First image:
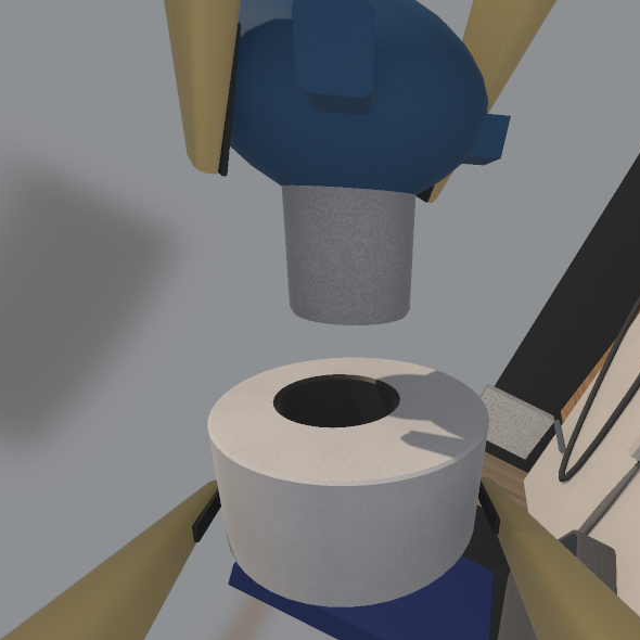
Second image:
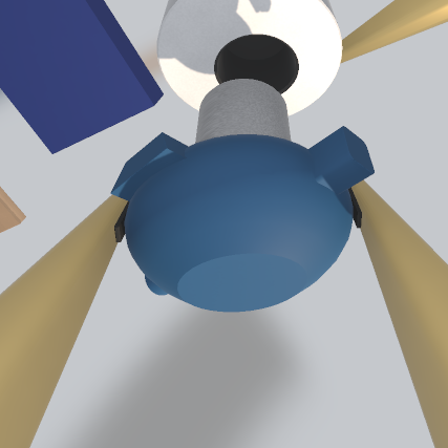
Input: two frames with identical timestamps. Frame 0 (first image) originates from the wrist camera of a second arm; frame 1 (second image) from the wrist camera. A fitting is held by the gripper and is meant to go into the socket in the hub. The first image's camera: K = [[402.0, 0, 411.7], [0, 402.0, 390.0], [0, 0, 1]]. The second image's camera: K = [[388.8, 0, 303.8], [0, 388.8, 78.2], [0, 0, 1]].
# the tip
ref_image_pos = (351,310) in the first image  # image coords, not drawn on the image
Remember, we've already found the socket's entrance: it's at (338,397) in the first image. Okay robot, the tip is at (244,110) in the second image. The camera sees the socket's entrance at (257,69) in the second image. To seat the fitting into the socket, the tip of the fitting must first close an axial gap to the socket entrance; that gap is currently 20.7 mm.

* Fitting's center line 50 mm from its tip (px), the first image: (349,42)
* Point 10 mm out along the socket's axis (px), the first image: (337,359)
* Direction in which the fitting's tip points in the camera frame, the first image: [-0.06, 0.91, 0.40]
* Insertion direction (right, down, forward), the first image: [-0.05, 0.91, 0.40]
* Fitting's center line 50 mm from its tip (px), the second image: (243,266)
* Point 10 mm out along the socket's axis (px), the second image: (258,87)
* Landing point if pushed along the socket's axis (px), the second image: (243,70)
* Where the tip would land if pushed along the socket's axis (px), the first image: (352,391)

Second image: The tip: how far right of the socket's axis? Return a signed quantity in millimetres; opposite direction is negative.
-4.8

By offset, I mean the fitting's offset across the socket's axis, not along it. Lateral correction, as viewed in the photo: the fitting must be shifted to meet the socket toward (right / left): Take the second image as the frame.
Right
